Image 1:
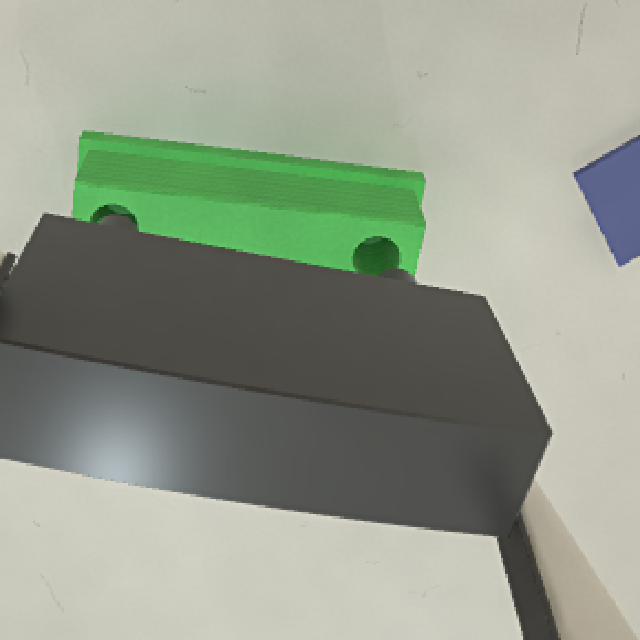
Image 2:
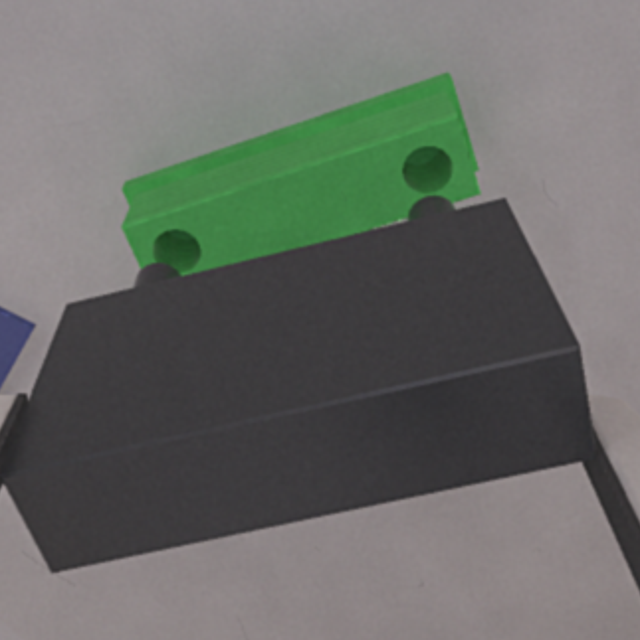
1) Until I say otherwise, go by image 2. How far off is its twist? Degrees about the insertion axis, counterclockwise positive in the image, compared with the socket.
-4

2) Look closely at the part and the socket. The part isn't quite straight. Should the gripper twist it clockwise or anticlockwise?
anticlockwise

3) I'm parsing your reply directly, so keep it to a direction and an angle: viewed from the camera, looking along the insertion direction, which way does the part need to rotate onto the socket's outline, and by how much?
counterclockwise 4°

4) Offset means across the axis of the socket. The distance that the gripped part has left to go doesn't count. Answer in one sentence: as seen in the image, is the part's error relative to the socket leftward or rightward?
Its error is leftward.

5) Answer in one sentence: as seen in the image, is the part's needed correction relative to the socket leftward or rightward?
Its needed correction is rightward.

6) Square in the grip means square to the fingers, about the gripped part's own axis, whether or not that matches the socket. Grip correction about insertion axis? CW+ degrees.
+15°

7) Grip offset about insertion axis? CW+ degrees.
-15°

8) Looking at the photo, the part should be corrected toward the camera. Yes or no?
Yes

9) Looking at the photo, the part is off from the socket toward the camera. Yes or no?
No

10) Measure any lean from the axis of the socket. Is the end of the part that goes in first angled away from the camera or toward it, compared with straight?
toward

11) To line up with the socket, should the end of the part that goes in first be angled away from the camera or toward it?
away

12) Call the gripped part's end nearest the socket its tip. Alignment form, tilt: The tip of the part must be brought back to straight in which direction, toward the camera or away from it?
The tip must be brought back 3° away from the camera.
